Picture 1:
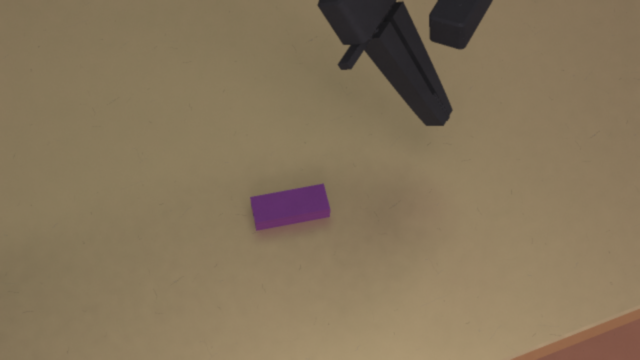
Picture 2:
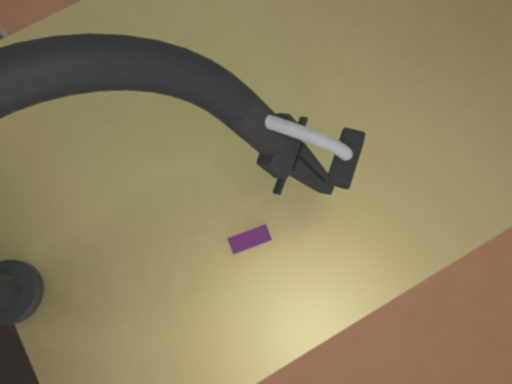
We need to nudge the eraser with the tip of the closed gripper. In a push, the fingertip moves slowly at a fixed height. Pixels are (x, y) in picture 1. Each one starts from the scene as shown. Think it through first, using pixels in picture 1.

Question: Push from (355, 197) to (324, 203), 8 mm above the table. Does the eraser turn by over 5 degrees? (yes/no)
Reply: Center of mass: (290, 207)
Looking along the push, its line passes 3 mm left of the center of mass.
That leaves almost no lever to turn it.
Answer: no

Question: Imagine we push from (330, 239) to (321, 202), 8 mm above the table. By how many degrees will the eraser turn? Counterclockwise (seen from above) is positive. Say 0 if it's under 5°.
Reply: Center of mass: (290, 207)
Looking along the push, its line passes 25 mm right of the center of mass.
Pushing on the right turns it counterclockwise.
Answer: 36
